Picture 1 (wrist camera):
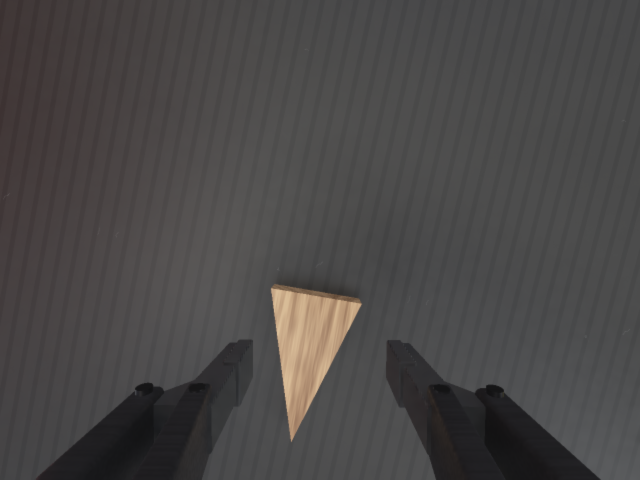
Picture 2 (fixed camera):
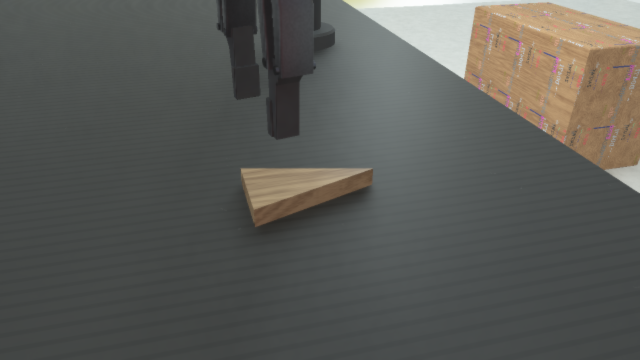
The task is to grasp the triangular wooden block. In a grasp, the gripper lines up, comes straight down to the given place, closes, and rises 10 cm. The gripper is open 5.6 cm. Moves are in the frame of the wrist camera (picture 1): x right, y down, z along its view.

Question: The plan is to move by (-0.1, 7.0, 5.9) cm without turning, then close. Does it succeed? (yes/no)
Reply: yes

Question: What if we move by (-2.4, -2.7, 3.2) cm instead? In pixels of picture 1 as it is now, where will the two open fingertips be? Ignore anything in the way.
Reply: (220, 284) and (326, 284)

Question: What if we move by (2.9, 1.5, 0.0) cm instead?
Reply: (322, 393) and (455, 394)

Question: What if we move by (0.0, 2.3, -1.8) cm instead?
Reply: (242, 440) and (396, 441)

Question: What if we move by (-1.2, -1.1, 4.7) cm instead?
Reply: (250, 307) and (347, 308)

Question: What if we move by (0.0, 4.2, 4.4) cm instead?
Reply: (270, 403) and (369, 403)

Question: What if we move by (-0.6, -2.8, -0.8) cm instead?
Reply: (232, 294) and (374, 295)

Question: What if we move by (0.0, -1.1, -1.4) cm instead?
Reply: (245, 342) and (394, 343)
